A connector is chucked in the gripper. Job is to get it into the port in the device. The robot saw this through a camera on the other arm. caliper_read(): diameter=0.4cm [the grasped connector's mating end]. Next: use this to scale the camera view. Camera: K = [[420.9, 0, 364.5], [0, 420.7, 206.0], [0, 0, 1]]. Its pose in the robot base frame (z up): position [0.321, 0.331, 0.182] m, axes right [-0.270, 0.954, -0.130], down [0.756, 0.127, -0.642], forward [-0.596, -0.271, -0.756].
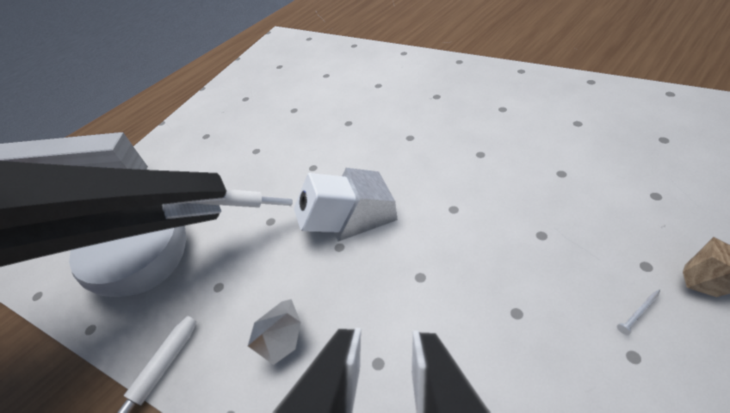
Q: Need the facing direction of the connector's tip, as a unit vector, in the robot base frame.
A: [-0.48, 0.69, -0.53]

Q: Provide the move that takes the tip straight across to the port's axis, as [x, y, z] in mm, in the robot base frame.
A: [5.3, 11.2, 9.6]

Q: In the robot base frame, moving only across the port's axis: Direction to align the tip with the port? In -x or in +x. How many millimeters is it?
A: +x, 5.3 mm

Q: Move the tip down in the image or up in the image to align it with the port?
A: Up

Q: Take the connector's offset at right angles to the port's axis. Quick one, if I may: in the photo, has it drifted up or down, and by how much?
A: Down, 1.3 mm

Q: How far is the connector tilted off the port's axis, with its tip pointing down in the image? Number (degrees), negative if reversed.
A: 0

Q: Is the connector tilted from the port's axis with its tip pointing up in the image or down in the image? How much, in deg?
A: 0 degrees

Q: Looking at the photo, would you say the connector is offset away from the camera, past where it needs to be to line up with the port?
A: Yes

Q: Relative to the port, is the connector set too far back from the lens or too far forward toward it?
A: Too far back from the lens, 15.7 mm.
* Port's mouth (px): (303, 200)
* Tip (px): (291, 202)
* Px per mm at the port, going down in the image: 1.9
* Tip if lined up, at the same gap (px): (303, 200)
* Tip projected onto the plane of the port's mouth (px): (292, 202)
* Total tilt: 0 degrees
